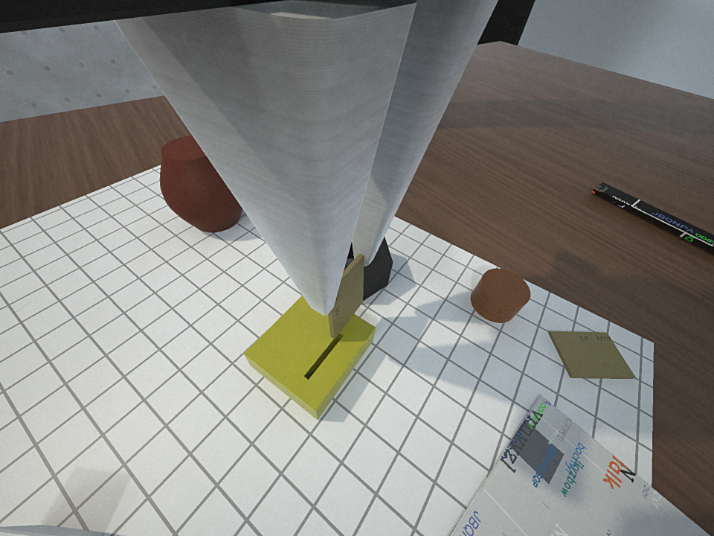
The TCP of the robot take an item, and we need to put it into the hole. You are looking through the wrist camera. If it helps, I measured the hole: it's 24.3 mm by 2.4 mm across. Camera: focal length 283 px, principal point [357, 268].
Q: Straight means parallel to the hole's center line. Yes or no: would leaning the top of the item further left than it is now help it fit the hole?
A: no
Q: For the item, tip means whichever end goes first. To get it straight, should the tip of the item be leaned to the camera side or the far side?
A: Lean it 3.6° to the far side.
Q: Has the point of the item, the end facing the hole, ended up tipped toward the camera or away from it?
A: Toward the camera
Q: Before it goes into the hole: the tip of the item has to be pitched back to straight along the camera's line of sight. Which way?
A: Away from the lens
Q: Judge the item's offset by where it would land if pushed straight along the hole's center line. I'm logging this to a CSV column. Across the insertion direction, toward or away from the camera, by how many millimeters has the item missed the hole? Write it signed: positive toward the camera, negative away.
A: -16.4
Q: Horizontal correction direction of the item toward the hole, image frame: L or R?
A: L
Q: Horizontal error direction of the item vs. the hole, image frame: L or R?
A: R
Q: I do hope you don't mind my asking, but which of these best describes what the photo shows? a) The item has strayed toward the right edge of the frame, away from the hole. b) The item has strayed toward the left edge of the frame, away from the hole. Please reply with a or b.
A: a
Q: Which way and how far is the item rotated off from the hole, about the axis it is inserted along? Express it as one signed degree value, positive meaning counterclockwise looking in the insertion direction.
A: +1.8°
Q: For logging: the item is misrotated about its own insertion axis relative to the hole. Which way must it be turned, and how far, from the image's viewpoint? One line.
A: clockwise 1.8 degrees
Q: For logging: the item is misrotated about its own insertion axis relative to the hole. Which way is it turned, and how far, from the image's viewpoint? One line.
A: counterclockwise 1.8 degrees
